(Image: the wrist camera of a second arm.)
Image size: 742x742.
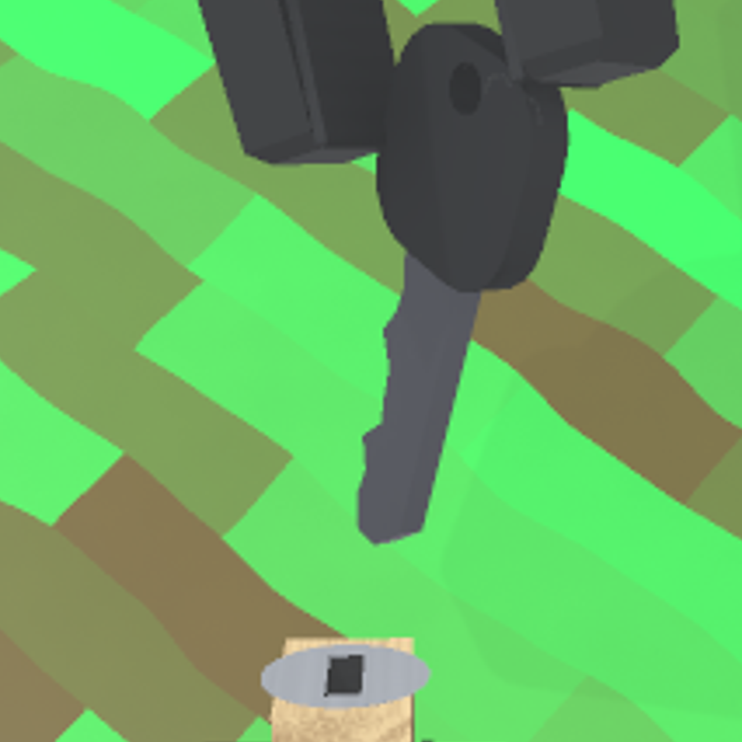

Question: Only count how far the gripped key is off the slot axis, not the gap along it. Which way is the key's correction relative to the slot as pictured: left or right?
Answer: Left
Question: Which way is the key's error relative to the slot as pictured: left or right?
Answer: Right
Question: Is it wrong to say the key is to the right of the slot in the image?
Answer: No
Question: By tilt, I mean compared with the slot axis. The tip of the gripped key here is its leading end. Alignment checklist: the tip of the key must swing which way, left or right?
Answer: right
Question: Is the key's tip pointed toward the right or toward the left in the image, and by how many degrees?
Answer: Toward the left, 12°
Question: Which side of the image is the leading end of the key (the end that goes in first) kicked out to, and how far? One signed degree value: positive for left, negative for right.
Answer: 12°
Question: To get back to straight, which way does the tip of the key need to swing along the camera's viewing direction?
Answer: Toward the camera
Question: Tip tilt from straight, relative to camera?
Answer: 16° away from the camera.
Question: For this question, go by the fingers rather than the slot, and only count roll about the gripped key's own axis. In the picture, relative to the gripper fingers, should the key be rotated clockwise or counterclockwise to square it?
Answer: It should be rotated counterclockwise.
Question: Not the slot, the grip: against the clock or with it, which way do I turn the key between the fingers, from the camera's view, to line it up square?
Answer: against
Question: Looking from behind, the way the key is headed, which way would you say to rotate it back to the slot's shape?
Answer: Clockwise.
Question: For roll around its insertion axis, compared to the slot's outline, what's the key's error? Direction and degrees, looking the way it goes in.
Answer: Counterclockwise 34°
